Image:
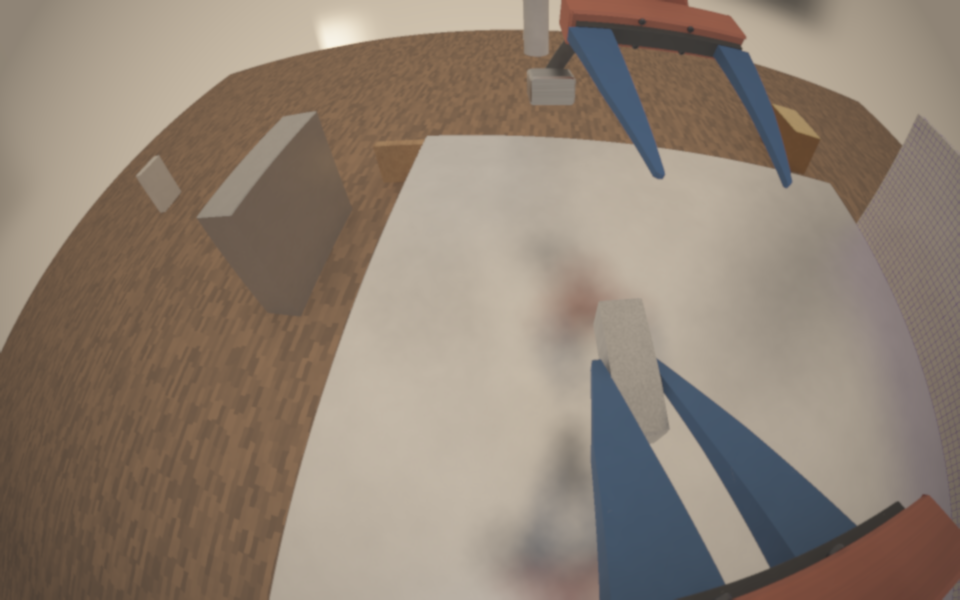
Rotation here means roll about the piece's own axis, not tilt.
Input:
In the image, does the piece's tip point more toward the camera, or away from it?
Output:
away

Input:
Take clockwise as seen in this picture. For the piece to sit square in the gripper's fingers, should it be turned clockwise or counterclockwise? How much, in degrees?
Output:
8 degrees clockwise

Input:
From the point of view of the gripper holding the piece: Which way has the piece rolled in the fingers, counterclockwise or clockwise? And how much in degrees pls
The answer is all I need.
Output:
8 degrees counterclockwise
